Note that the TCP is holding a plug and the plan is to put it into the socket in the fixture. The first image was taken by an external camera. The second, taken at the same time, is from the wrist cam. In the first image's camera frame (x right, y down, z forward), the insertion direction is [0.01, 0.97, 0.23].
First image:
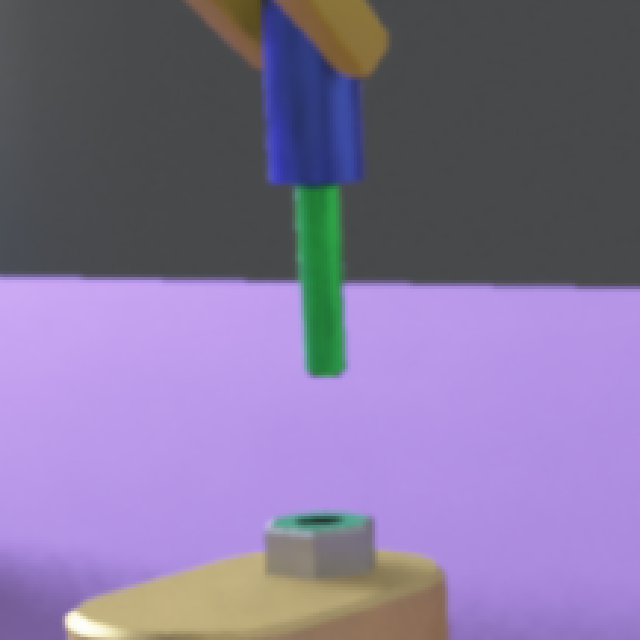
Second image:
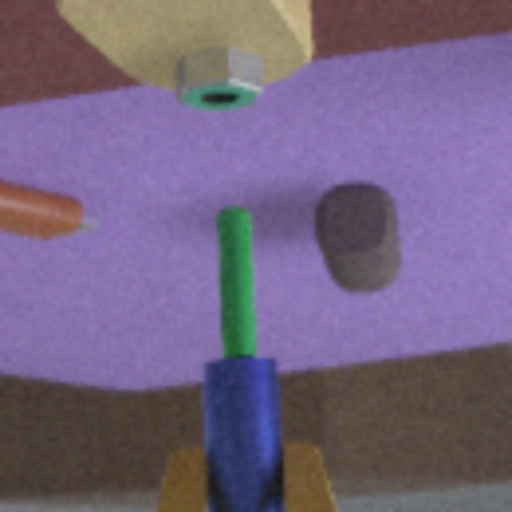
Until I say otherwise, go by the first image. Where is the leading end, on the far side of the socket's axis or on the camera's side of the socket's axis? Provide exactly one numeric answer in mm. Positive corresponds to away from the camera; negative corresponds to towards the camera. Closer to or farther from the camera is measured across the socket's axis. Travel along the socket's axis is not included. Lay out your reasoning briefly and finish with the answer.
The first image: leading end at (326, 375), socket at (319, 521)
The second image: leading end at (233, 210), socket at (219, 97)
Let g be the gap along the axis, d the offset away from the first image's camera, and s the offset to the right in the first image
s ≈ 1.2 mm
In the first image it looks 13.4 mm out along the axis: 0.98 g + 0.19 d = 13.4
In the second image it looks 1.1 mm across the axis (right is positive): 0.81 d - 0.58 s = 1.1
Solving: g = 13.2 mm, d = 2.2 mm
Final answer: 2.2
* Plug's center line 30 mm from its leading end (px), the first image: (310, 45)
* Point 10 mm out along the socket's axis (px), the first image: (314, 414)
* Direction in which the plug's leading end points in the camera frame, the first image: [0.01, 0.97, 0.23]
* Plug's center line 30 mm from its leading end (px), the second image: (244, 467)
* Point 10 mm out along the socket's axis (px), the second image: (223, 179)
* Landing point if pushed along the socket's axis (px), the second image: (228, 103)
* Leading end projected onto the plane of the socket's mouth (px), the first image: (332, 516)
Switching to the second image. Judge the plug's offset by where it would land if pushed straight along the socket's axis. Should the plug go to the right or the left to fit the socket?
It should go to the left.
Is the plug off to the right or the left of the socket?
It's off to the right.
